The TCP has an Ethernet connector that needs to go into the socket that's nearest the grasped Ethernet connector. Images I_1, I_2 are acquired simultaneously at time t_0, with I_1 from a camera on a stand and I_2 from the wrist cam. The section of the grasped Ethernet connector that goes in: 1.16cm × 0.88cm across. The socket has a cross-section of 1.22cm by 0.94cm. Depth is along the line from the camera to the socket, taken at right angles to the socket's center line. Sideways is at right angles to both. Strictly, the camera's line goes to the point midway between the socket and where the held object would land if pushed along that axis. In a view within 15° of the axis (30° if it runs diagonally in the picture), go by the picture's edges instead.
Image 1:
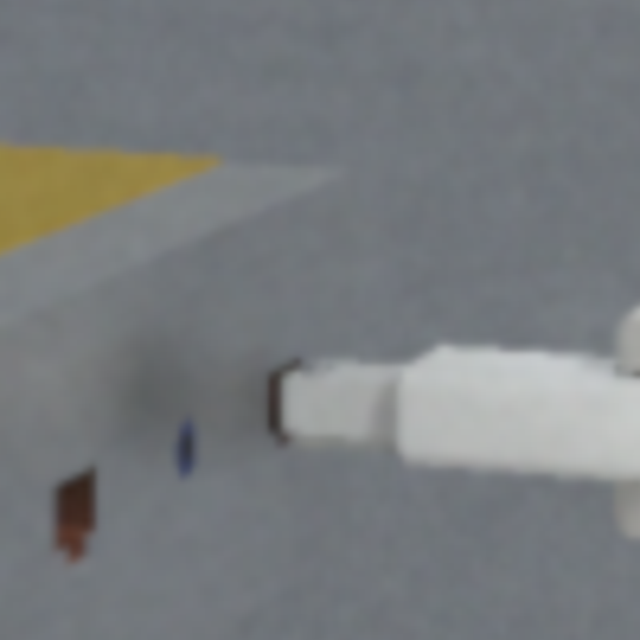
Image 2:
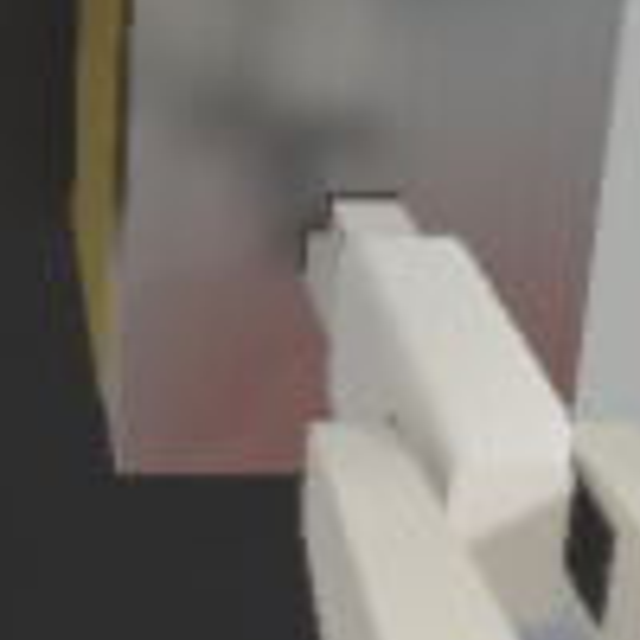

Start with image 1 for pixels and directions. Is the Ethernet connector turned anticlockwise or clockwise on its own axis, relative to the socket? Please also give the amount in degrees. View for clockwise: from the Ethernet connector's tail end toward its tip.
0°
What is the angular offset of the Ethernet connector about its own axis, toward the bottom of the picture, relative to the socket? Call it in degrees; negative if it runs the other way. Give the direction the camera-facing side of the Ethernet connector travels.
0
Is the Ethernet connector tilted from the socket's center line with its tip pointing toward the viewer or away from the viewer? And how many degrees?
0°
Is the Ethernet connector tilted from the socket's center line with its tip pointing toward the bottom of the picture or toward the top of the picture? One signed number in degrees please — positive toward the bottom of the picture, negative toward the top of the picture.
0
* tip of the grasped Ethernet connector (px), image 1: [296, 395]
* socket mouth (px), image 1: [286, 395]
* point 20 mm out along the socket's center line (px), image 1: [449, 407]
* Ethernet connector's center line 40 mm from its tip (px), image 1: [628, 419]
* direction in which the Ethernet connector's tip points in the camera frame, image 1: [-0.91, -0.02, 0.41]
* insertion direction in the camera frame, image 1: [-0.91, -0.02, 0.41]
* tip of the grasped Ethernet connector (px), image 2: [361, 256]
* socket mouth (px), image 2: [359, 249]
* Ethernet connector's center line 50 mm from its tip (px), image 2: [498, 532]
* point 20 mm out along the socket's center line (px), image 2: [403, 339]
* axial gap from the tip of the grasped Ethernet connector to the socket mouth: 1.3 mm
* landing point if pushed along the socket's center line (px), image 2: [358, 250]
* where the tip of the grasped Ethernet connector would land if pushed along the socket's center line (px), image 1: [286, 395]
